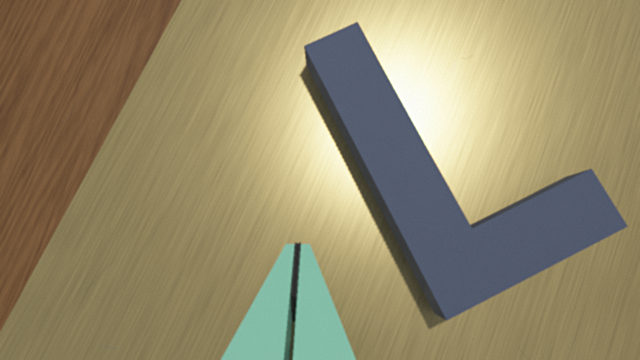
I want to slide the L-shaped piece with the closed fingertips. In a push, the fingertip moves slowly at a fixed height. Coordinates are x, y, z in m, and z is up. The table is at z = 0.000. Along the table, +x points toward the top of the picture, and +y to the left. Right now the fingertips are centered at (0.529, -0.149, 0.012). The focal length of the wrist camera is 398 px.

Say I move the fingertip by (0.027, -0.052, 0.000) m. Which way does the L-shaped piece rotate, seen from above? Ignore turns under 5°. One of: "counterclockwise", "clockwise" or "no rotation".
no rotation
